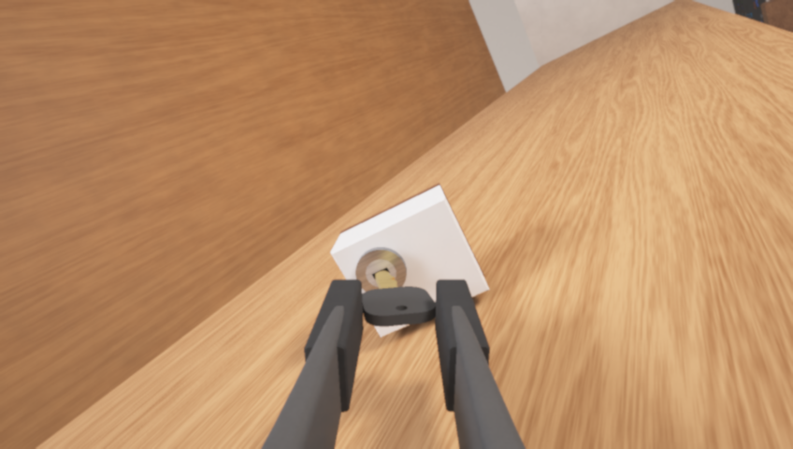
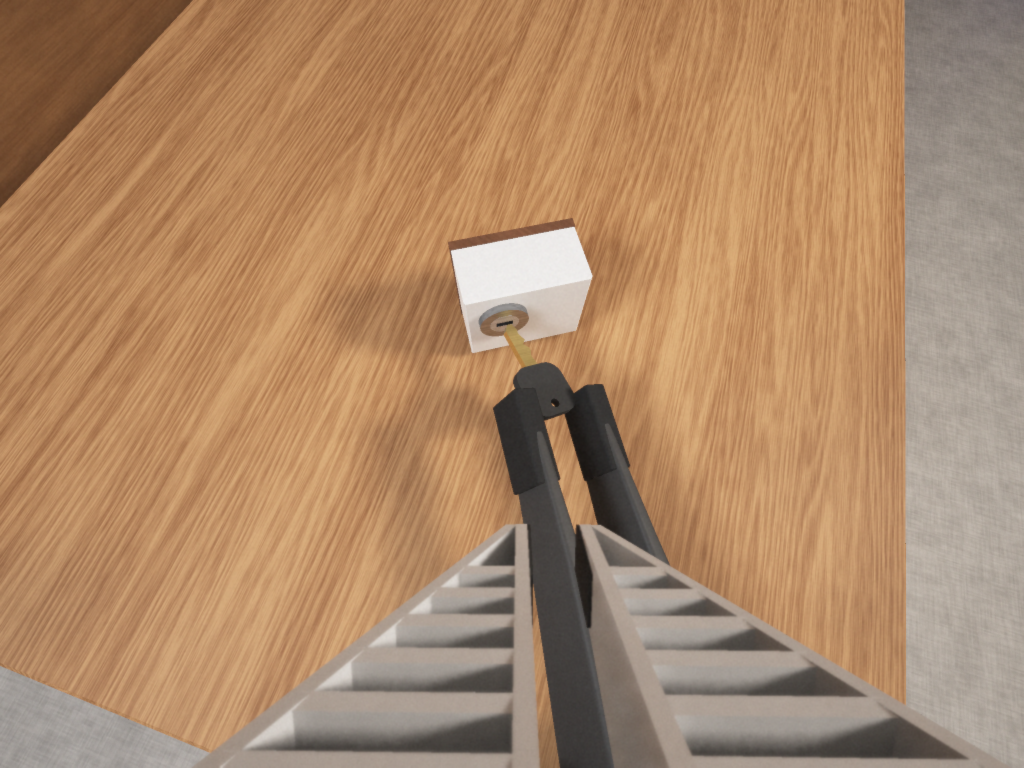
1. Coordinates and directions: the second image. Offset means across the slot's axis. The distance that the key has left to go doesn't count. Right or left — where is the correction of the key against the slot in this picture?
Left
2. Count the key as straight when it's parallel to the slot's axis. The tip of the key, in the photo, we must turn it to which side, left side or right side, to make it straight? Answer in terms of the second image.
right
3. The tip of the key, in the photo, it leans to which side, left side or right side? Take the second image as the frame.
left
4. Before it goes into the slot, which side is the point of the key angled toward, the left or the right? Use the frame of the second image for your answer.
It's angled toward the left.
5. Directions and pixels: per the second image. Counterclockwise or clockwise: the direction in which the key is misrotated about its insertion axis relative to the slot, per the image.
clockwise
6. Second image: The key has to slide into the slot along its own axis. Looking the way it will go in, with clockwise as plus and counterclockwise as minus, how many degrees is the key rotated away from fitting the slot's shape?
+27°
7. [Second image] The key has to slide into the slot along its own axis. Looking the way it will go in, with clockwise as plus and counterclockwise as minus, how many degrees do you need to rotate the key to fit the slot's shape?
-27°
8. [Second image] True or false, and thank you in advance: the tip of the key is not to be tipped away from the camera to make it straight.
False
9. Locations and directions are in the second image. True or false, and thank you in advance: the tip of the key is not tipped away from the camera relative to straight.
True
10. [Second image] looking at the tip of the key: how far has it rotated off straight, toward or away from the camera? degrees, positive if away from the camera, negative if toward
-2°
